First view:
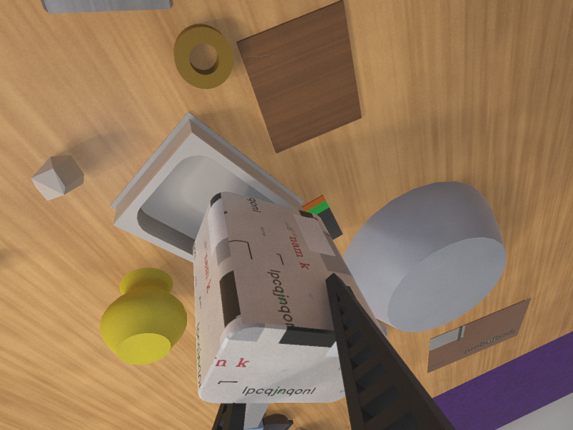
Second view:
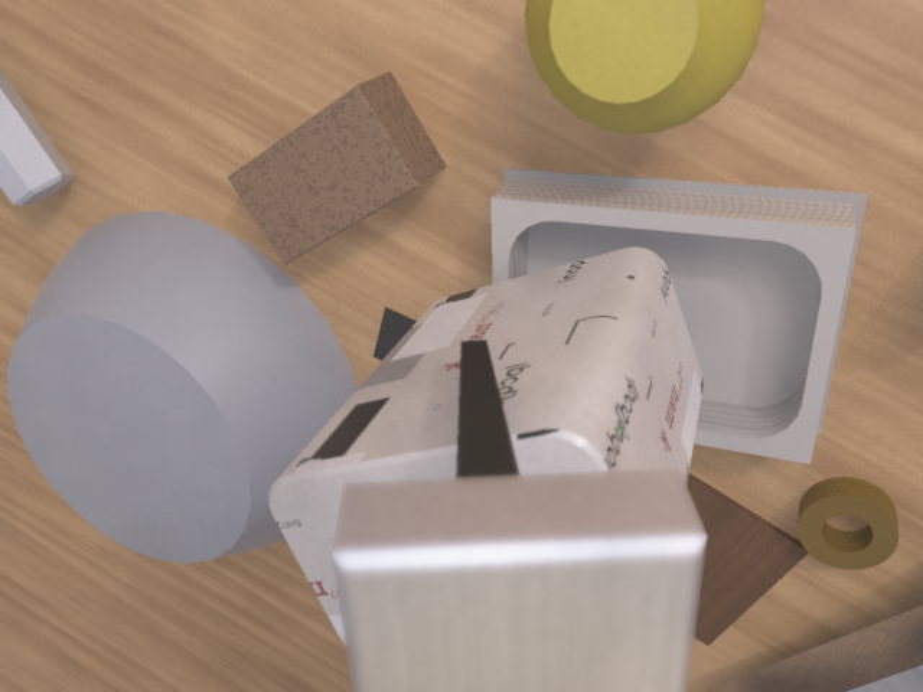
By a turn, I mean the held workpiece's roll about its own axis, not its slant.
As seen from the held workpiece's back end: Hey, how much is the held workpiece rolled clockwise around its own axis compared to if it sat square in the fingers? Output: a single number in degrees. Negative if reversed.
-21
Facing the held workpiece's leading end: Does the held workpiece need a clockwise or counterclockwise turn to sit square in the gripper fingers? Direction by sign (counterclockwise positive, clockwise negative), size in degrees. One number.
21
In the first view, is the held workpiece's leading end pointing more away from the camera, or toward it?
away
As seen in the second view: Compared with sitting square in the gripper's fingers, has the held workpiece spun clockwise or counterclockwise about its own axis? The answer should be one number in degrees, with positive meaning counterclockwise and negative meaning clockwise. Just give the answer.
21
